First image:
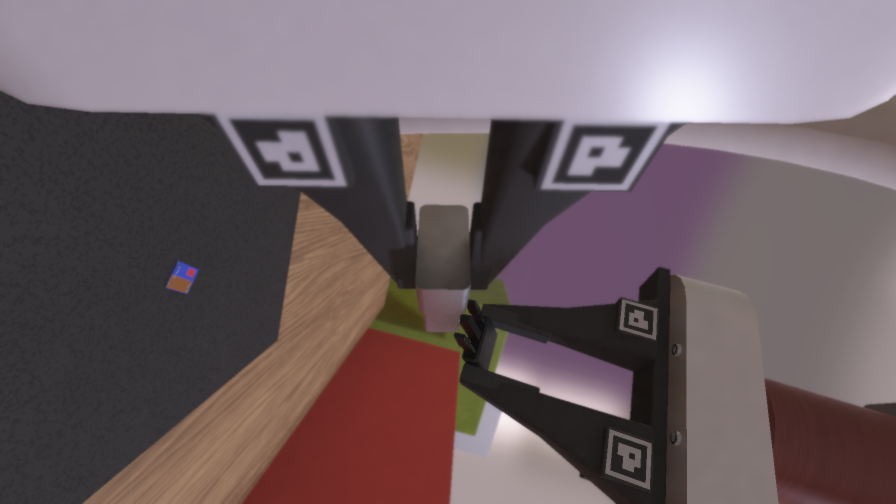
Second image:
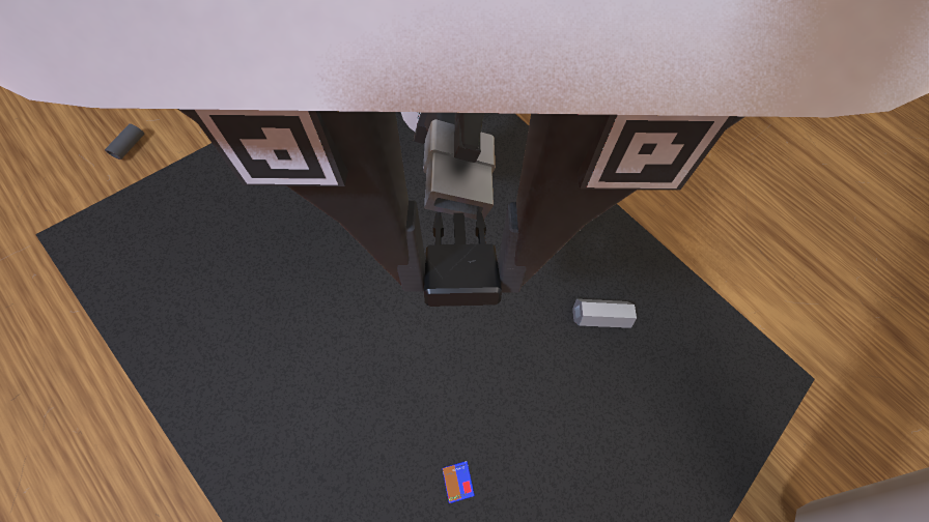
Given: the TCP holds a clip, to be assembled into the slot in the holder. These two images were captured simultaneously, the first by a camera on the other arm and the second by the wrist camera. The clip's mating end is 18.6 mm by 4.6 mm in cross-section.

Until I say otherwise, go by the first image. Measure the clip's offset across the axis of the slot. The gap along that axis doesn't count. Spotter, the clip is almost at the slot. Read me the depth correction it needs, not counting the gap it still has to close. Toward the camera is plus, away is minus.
-2 mm
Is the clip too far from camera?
No
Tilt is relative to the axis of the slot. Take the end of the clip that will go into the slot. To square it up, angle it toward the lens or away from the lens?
Toward the lens
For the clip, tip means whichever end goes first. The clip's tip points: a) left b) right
a
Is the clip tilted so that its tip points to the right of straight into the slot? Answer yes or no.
no
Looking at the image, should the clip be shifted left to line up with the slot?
Yes
